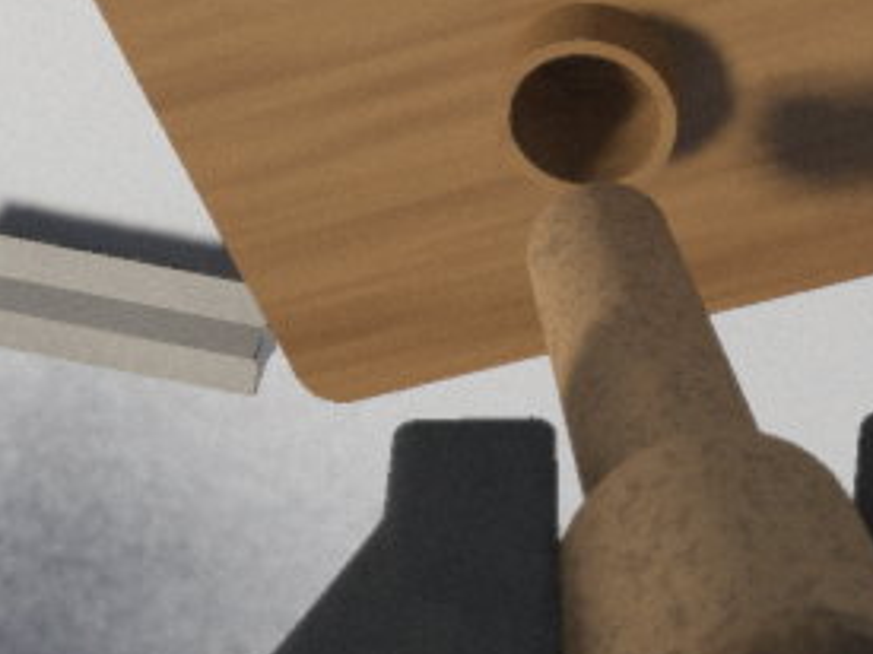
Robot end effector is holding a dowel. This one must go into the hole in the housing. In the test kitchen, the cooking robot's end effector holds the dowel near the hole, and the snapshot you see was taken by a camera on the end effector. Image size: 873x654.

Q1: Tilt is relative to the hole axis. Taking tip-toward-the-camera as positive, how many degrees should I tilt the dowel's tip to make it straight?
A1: 13 degrees

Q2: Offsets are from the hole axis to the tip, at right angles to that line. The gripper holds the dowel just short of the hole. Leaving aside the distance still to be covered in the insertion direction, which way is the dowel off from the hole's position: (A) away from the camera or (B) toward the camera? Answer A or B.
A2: A

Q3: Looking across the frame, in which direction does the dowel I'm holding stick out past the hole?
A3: To the right.

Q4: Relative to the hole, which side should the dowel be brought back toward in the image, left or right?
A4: Left

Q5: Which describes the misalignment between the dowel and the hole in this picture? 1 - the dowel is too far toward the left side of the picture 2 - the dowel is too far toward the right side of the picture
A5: 2

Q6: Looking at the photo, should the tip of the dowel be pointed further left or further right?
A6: It should be pointed further right.
